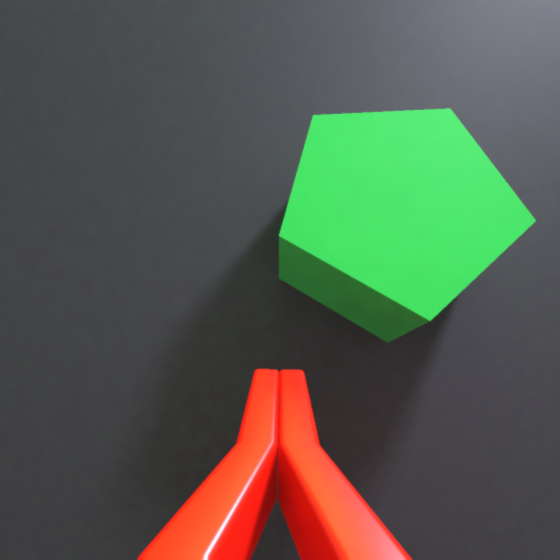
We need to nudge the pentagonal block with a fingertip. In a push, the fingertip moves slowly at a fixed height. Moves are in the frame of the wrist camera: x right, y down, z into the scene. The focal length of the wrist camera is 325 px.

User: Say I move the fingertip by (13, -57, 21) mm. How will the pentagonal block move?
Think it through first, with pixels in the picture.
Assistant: The push goes from (278, 398) to (317, 208).
In the picture, it goes mostly up.
The center of mass is at (383, 221).
The push's line passes left of the center of mass.
Pushing up, left of the center of mass, turns it clockwise.
Answer: It slides, and turns clockwise by about 35° (seen from above).
